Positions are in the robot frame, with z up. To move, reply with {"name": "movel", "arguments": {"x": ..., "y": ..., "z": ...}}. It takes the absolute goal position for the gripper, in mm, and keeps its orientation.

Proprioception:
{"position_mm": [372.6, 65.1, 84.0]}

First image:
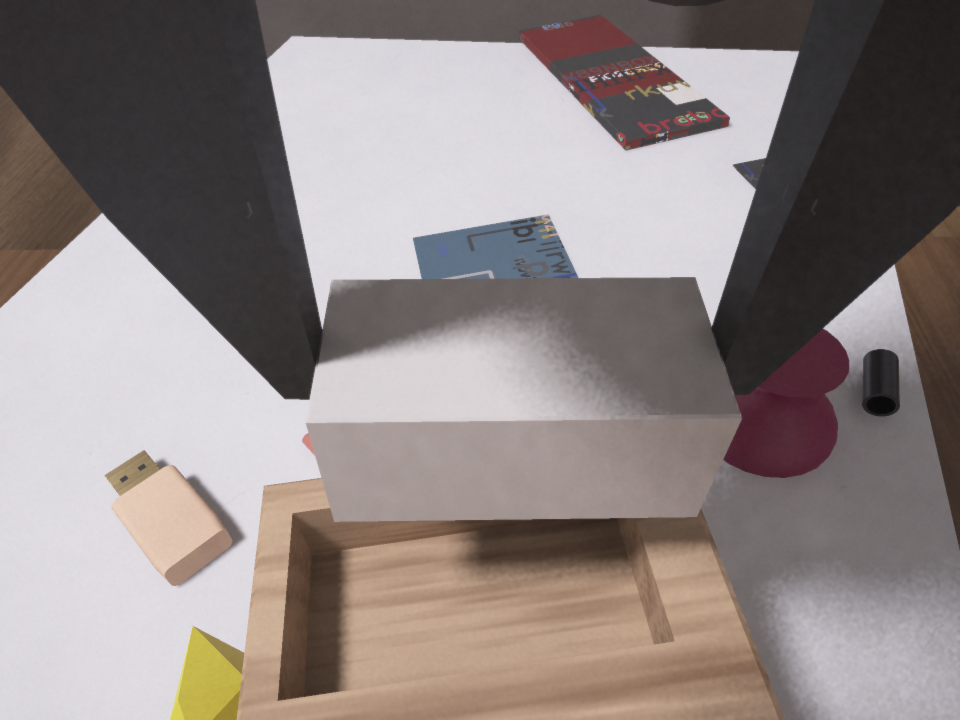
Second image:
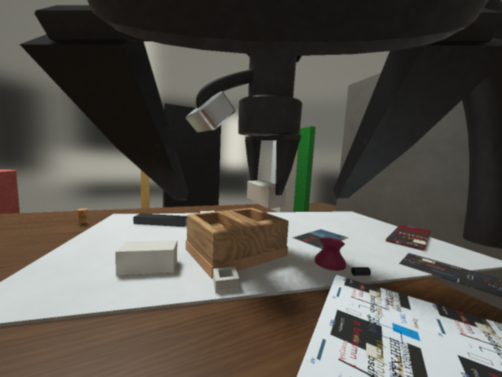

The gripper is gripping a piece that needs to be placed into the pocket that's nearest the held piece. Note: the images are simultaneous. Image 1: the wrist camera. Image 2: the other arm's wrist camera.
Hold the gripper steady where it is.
{"name": "movel", "arguments": {"x": 372.6, "y": 65.1, "z": 84.0}}

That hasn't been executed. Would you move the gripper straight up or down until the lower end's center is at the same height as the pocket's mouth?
{"name": "movel", "arguments": {"x": 372.6, "y": 65.1, "z": 65.5}}
